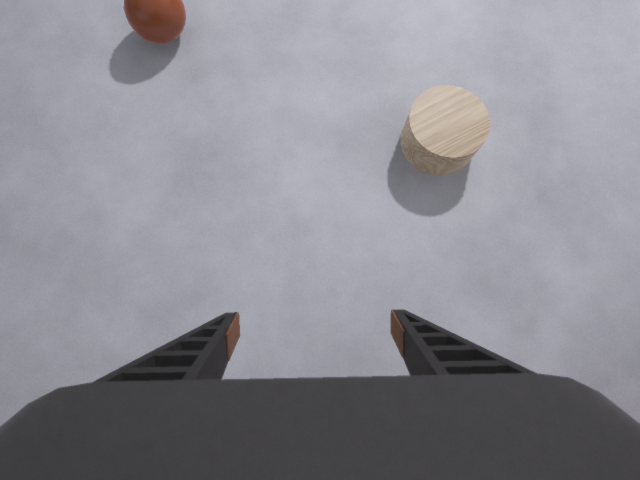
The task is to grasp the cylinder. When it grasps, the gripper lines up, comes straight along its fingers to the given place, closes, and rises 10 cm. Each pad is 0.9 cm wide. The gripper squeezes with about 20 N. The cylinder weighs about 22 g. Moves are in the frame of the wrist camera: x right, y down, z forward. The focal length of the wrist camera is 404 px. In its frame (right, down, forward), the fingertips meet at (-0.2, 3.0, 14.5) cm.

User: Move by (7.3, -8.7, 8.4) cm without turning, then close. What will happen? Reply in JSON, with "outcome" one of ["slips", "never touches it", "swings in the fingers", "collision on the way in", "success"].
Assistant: {"outcome": "success"}

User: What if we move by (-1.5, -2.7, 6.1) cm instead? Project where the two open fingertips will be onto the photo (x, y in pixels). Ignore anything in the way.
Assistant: (235, 244) and (340, 243)

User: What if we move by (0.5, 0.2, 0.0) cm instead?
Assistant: (253, 330) and (403, 327)

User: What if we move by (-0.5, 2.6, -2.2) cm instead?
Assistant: (207, 423) and (385, 420)

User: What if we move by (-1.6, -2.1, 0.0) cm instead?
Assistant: (196, 263) and (347, 261)

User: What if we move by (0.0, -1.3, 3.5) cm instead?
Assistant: (255, 278) and (376, 276)

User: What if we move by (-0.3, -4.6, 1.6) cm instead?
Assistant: (239, 198) and (374, 196)
